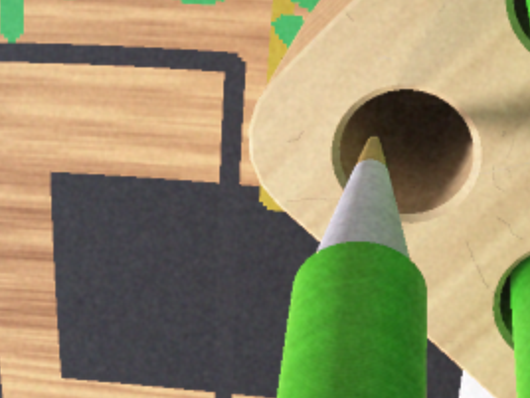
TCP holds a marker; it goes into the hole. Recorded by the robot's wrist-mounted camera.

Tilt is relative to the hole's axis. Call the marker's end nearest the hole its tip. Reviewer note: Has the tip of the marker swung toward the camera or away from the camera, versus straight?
The tip has swung 13° toward the camera.
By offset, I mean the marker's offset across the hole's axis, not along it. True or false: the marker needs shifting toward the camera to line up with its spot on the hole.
False
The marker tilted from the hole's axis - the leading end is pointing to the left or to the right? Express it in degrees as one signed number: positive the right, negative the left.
-4
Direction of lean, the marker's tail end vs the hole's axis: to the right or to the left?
right
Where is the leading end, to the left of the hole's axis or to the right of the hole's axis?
left
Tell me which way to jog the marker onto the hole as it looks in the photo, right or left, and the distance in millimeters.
Right, 4 millimeters
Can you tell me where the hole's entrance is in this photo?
x=406, y=155
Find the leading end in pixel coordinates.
x=373, y=140
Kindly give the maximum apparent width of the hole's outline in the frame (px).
135
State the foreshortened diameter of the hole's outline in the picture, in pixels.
124
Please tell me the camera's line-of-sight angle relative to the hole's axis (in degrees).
20
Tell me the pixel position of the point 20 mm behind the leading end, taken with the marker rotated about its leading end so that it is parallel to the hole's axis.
x=357, y=209
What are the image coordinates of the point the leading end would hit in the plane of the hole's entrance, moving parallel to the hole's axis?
x=376, y=130
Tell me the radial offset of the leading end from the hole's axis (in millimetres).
4
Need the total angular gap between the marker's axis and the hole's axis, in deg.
14
